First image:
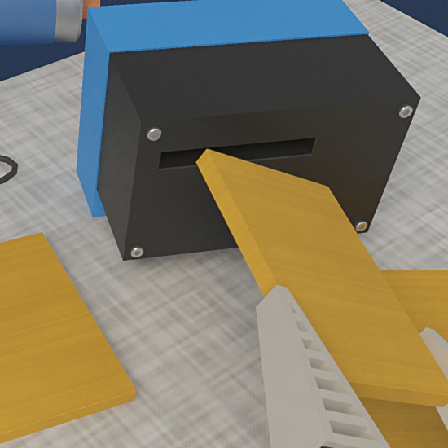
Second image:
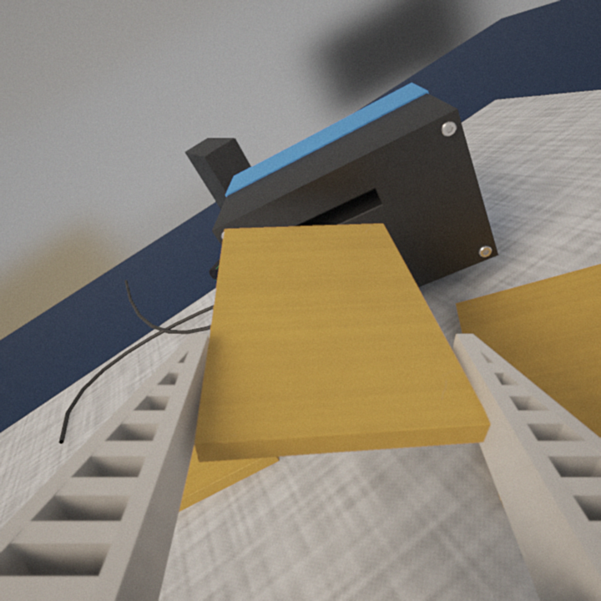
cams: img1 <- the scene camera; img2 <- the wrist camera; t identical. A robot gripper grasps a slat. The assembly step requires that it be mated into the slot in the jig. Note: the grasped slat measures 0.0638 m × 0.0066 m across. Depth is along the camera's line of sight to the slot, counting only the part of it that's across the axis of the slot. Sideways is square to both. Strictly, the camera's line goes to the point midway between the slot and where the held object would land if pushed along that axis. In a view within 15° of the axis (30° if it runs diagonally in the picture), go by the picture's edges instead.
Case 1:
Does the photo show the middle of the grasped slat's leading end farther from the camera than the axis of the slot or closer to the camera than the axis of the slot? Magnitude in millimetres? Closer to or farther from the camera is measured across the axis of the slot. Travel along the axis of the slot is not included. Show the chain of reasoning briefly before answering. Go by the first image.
The first image: tip at [264, 174], slot at [238, 153]
The second image: tip at [304, 233], slot at [313, 227]
Let g be the gap along the axis, d the offset away from the first image's camera, and s the offset to the right in the first image
s ≈ 4.7 mm
In the first image it looks 11.7 mm out along the axis: 0.69 g + 0.72 d - 0.01 s = 11.7
In the second image it looks -3.6 mm across the axis (right is positive): 0.83 d + 0.56 s = -3.6
Solving: g = 24.9 mm, d = -7.5 mm
So: 7.5 mm closer
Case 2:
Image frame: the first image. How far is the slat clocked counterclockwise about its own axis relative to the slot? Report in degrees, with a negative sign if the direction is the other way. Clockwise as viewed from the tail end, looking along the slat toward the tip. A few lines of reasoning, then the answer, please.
Across its tip, its midline runs from [259, 180] to [270, 168]
Matched to the slot, that would run from [262, 181] to [267, 168]
So it's rolled about 27° clockwise
So: -27
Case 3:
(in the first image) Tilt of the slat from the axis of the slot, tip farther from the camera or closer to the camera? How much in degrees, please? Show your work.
If it were straight, the slat would be seen about 46° from end-on
It's seen about 52° from end-on
Its tail end leans 52 - 46 = 6° farther from the camera, so its tip points closer to the camera
So: 6 deg closer
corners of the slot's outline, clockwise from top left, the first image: [162, 152], [316, 138], [311, 154], [159, 169]
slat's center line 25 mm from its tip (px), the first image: [291, 222]
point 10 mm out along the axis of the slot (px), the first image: [247, 169]
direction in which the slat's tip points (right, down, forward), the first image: [-0.25, -0.77, 0.59]
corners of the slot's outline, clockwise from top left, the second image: [247, 249], [375, 188], [382, 204], [256, 262]
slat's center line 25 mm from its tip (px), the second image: [310, 265]
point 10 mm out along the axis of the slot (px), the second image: [313, 236]
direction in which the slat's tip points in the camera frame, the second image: [-0.08, -0.58, 0.81]
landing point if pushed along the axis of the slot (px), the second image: [304, 211]
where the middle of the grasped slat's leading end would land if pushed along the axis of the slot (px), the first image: [242, 135]
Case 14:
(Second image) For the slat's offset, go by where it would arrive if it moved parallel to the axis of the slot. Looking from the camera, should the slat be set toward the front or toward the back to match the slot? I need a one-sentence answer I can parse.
It should be set toward the back.
